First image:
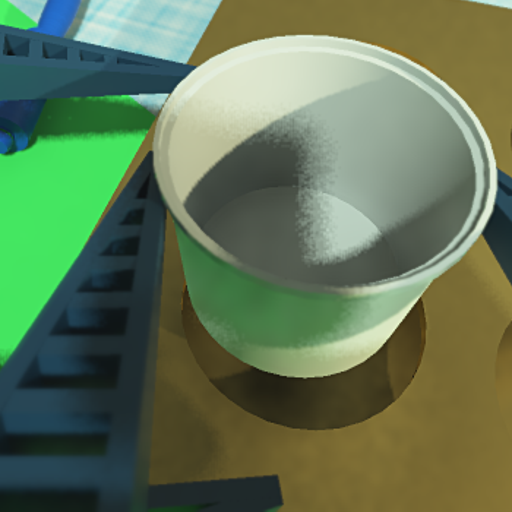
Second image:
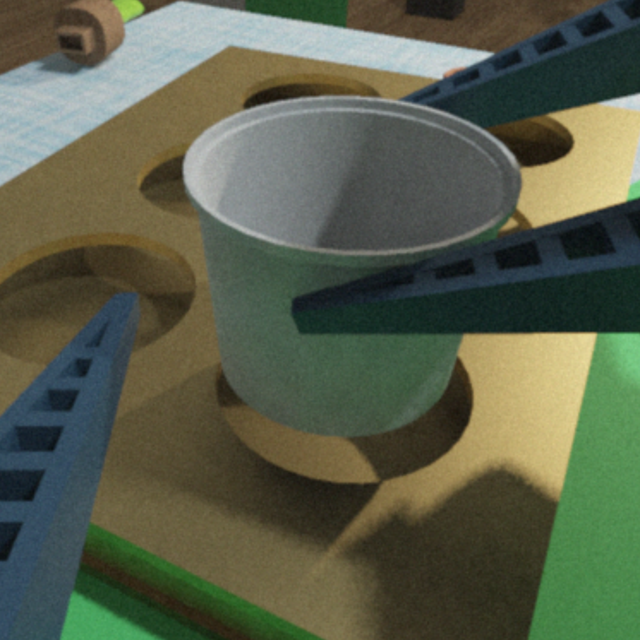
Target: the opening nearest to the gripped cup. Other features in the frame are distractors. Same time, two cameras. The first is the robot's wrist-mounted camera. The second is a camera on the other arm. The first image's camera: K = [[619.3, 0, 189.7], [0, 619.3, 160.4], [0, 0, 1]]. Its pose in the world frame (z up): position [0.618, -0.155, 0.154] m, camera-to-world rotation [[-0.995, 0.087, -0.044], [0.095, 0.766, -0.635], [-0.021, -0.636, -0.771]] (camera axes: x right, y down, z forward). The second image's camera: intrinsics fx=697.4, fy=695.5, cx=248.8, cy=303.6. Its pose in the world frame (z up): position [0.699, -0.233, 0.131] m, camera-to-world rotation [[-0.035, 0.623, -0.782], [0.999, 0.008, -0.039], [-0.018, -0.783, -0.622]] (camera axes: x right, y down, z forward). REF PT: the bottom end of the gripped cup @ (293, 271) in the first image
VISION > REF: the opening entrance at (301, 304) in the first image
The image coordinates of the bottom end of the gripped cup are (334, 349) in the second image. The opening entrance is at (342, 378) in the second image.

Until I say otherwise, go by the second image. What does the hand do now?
It's lined up and straight, so push it straight in.

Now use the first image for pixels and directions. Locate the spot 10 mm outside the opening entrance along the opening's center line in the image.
(306, 283)

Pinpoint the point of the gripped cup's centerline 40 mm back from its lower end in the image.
(317, 154)

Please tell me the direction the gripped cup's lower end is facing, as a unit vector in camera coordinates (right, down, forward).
[0.02, 0.64, 0.77]

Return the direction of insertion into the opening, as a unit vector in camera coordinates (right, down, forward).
[0.02, 0.64, 0.77]

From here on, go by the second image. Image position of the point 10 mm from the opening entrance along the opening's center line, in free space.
(345, 345)

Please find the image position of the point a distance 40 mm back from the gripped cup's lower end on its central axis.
(347, 177)

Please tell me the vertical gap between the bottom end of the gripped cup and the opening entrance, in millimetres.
11.2 mm

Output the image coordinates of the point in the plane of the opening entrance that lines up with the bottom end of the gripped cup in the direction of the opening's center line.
(331, 387)

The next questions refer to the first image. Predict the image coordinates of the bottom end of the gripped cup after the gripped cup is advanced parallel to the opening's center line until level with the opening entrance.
(288, 294)

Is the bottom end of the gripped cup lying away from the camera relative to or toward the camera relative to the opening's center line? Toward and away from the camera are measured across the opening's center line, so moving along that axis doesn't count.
Away
